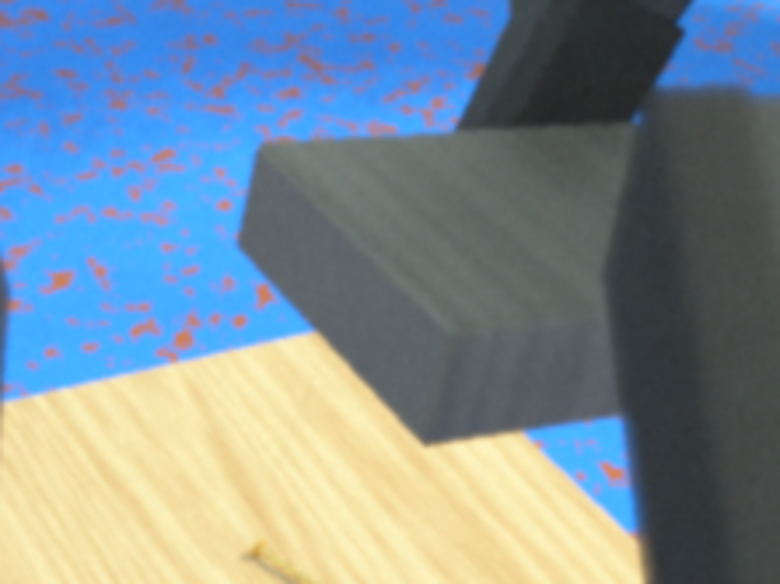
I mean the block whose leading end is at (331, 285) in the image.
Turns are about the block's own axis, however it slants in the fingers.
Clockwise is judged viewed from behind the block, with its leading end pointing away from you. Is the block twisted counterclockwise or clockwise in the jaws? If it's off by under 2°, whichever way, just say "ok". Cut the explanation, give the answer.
ok
